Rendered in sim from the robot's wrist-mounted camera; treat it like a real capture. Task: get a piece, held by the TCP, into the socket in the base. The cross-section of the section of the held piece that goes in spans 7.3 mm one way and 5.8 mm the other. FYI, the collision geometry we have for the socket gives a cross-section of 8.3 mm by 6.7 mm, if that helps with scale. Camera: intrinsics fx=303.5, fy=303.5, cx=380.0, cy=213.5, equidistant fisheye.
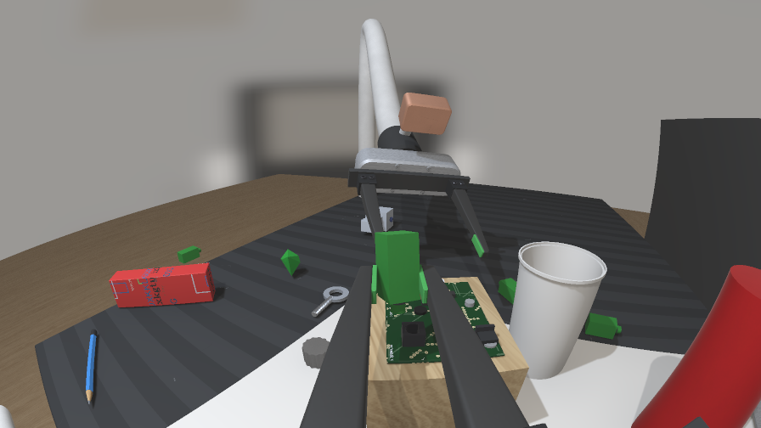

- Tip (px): (398, 311)
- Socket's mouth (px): (413, 328)
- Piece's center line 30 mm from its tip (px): (396, 244)
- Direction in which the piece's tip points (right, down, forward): [0.04, 1.00, 0.02]
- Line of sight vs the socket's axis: 52°
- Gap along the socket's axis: 1.69 cm
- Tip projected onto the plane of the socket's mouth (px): (397, 340)
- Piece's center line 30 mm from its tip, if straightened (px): (400, 249)
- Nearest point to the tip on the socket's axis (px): (415, 300)

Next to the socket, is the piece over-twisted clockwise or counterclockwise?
counterclockwise

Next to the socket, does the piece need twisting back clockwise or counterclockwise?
clockwise

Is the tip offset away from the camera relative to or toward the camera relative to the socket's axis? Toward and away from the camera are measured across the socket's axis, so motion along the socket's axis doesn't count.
Toward

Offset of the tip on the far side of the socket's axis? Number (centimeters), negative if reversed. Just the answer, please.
-0.99

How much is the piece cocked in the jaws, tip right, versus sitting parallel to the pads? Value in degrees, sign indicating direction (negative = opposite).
2

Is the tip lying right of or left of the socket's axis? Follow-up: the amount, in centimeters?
Left, 0.75 cm

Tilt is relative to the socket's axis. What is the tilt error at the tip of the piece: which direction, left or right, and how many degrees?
Right, 4°

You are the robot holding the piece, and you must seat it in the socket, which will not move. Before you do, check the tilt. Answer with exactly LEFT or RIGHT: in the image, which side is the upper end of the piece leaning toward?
LEFT

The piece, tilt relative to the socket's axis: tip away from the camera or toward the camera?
Toward

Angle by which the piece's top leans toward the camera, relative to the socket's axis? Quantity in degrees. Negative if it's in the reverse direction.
-15
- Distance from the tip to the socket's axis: 1.24 cm
